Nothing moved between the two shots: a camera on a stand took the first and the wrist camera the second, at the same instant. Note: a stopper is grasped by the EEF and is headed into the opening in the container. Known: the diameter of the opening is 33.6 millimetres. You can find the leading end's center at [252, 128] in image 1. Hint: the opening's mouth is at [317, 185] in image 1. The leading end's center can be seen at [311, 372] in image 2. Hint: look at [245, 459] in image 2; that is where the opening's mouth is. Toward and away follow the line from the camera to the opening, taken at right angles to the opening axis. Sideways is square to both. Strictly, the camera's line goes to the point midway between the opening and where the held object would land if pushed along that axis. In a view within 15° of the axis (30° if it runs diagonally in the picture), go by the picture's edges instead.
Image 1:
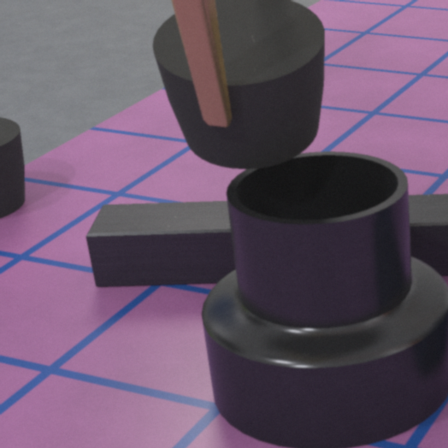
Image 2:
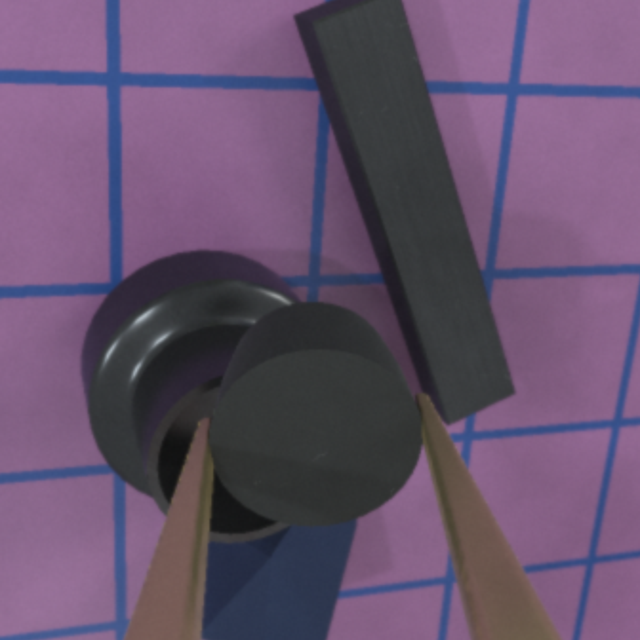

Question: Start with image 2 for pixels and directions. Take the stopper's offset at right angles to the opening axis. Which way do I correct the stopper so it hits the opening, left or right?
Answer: left

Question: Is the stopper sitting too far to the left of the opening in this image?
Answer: No

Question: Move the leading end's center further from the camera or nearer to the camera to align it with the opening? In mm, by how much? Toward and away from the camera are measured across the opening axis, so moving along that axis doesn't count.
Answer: further, 13.3 mm

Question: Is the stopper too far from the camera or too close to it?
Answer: Too close to the camera, by 13.3 mm.

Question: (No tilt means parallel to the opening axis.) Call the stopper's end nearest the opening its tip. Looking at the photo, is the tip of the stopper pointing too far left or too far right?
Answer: It's pointing too far right.

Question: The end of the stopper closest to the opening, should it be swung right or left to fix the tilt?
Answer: It should be swung left.
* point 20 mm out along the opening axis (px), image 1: [309, 92]
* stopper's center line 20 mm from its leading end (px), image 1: [240, 47]
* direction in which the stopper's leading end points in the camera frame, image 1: [0.00, 0.70, 0.71]
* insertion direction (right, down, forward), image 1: [0.02, 0.86, 0.51]
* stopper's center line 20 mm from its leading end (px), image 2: [316, 433]
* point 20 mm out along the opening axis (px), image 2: [270, 514]
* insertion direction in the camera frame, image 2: [-0.30, -0.37, 0.88]
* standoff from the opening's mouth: 6.4 mm
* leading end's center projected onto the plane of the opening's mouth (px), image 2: [301, 358]
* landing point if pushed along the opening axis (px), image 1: [255, 155]

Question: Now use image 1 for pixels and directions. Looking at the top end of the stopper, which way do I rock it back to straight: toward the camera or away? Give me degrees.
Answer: Away from the camera, 14.8°
